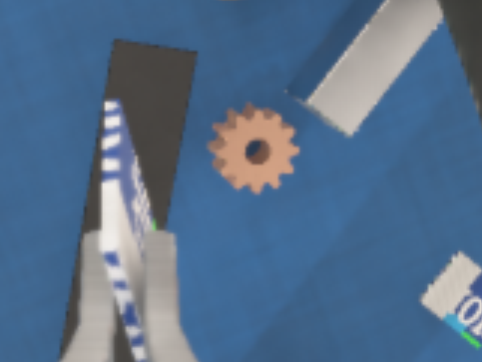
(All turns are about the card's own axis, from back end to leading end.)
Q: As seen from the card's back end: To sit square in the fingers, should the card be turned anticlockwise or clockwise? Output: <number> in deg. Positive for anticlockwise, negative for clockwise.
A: -12.8
